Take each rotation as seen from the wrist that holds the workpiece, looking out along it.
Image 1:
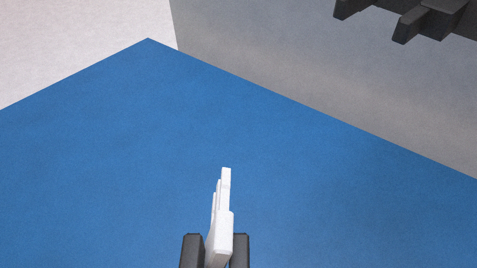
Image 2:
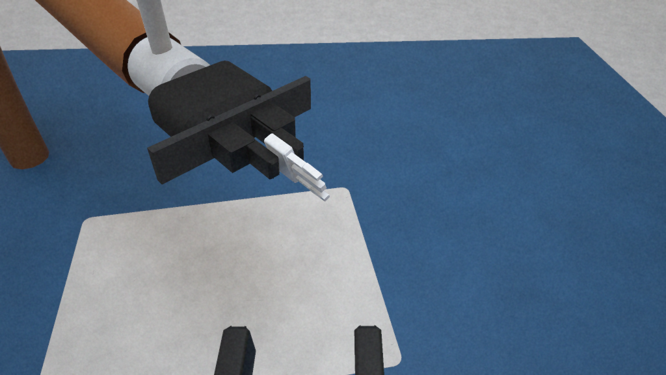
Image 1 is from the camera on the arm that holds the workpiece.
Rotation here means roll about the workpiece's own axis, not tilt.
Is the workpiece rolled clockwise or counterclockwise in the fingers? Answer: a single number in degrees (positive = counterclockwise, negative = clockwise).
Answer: -16
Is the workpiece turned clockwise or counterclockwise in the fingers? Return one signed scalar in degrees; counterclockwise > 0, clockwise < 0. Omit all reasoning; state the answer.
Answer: -16
